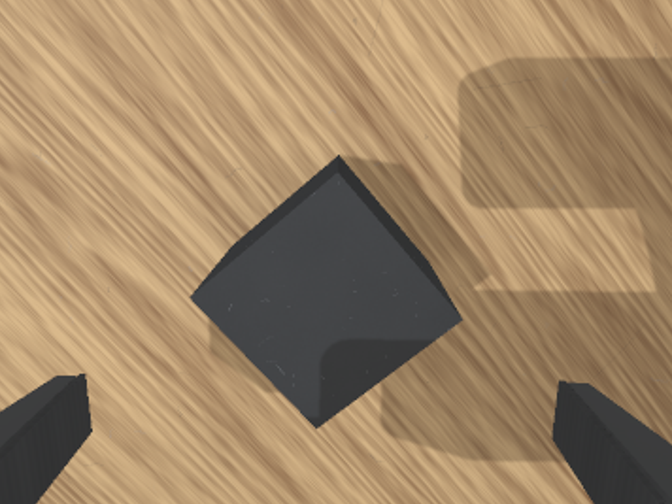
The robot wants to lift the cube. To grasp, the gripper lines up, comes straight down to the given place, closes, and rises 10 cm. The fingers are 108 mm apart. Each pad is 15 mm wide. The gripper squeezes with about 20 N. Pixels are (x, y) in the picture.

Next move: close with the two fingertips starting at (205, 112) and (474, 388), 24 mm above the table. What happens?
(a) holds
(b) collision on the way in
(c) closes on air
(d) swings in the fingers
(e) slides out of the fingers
a
